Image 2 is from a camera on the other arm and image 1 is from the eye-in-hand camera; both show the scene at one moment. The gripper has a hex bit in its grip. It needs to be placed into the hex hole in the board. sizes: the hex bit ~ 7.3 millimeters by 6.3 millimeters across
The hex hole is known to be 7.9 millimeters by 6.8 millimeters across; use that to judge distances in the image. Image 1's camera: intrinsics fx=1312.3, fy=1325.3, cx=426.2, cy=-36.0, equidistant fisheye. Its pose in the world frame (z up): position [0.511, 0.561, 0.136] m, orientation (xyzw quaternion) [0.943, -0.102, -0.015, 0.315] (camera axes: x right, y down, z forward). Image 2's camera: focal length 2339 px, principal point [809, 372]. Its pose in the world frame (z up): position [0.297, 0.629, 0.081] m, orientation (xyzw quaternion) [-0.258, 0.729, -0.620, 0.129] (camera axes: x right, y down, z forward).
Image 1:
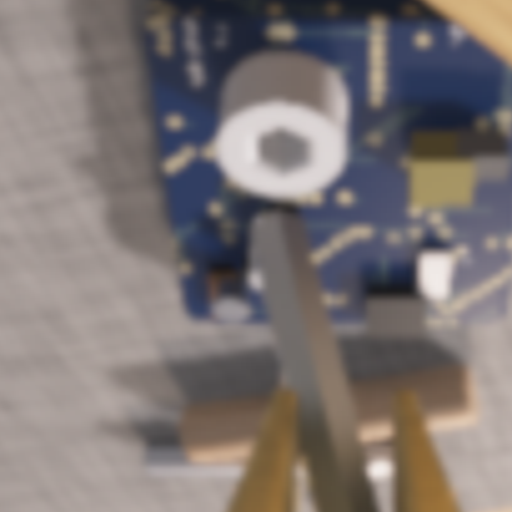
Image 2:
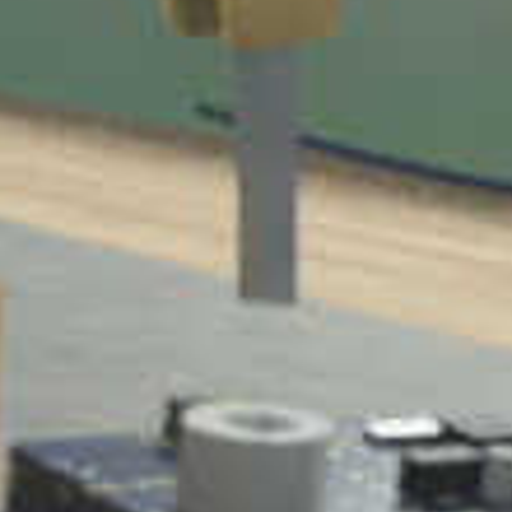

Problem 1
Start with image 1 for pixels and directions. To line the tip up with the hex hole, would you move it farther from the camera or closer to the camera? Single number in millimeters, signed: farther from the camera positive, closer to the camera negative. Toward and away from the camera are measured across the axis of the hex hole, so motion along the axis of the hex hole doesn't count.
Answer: 0.0
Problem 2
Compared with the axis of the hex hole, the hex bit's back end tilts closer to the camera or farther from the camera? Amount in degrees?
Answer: 0 degrees
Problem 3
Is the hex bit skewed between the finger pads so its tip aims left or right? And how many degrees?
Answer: 13 degrees left
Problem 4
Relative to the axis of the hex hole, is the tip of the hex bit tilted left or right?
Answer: Left
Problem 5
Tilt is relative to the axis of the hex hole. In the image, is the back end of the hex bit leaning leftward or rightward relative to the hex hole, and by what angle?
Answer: Rightward, 12°
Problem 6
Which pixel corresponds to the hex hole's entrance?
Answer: [281, 151]
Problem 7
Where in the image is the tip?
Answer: [277, 228]
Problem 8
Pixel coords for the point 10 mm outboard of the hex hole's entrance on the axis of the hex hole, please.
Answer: [277, 210]
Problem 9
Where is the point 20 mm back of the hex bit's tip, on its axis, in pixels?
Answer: [309, 365]
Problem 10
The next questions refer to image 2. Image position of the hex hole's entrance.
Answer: [258, 421]
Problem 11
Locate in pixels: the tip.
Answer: [268, 304]
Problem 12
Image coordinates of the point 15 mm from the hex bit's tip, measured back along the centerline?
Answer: [266, 164]
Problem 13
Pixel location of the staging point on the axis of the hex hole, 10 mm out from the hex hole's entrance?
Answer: [266, 331]
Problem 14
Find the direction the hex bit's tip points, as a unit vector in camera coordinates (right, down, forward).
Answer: [0.01, 1.00, 0.03]
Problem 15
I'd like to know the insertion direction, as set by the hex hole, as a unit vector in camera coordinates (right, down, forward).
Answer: [-0.13, 0.97, 0.20]
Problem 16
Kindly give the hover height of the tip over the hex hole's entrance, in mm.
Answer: 12.9
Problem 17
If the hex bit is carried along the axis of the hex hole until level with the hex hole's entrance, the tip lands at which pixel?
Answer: [258, 421]
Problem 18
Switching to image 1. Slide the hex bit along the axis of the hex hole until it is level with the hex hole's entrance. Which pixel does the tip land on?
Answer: [282, 151]
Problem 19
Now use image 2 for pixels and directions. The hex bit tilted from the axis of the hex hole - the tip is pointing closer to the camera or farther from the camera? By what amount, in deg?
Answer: 11 degrees closer
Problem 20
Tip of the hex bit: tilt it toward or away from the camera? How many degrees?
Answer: Away, 11°
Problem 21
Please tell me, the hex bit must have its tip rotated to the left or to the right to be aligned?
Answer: To the left.
